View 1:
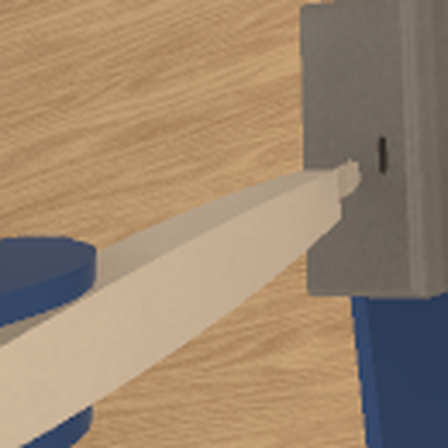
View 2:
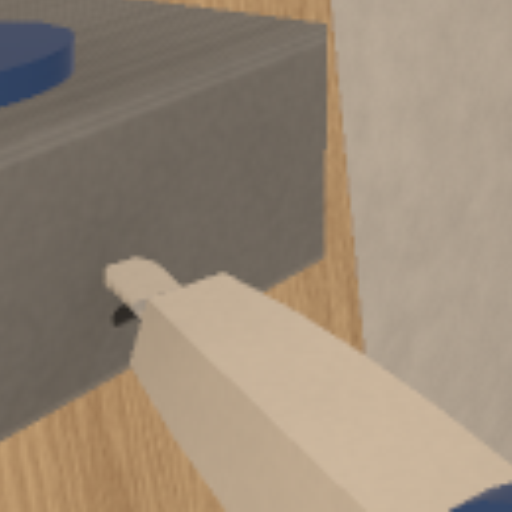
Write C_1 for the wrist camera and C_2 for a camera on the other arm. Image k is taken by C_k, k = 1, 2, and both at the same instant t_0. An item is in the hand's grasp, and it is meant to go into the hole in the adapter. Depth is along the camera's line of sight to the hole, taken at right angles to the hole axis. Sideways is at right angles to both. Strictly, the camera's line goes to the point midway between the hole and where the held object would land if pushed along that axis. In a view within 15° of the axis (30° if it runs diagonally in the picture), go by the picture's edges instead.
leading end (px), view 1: [357, 172]
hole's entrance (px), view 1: [382, 154]
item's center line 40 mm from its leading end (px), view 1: [76, 335]
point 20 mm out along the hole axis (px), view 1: [218, 186]
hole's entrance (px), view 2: [140, 305]
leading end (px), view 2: [121, 264]
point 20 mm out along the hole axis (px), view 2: [369, 355]
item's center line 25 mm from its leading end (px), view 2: [344, 473]
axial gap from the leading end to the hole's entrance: 0 mm
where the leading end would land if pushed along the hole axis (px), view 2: [117, 263]
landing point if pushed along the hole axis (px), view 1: [360, 171]
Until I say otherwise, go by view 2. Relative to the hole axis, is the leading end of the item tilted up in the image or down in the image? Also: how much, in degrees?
up, 19°
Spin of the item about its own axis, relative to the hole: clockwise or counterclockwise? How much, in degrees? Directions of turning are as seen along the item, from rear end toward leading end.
clockwise, 4°
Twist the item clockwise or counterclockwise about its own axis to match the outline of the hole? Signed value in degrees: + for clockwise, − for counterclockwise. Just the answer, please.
-4
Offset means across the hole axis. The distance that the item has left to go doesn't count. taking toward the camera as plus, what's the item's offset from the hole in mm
+4 mm
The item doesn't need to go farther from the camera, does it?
Yes, it does.
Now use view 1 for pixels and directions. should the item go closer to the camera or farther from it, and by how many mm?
closer to the camera, 4 mm
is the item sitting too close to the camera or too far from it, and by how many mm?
too far from the camera, 4 mm
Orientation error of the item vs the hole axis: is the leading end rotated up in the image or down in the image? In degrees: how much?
up, 12°
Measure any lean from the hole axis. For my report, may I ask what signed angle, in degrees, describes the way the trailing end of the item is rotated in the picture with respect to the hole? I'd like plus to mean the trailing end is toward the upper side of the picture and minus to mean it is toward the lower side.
-12°
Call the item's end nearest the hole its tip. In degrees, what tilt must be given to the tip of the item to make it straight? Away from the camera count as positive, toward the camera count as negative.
-15°
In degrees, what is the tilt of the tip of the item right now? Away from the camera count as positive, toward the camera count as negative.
+15°
